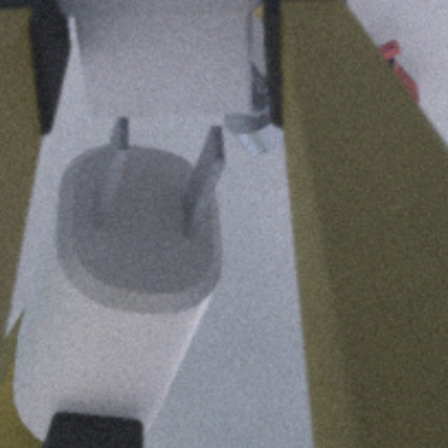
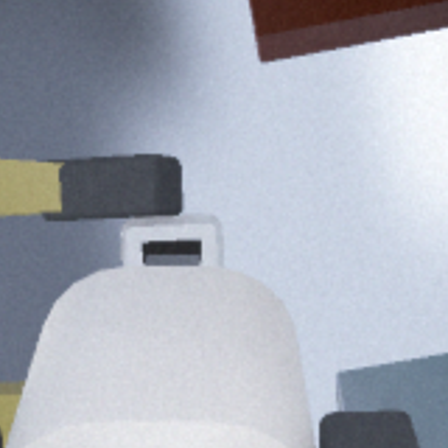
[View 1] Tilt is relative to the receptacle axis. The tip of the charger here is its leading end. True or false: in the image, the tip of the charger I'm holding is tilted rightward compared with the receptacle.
True
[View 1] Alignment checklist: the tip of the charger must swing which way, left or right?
left
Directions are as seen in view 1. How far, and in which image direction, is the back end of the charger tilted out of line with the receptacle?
17.2° to the left
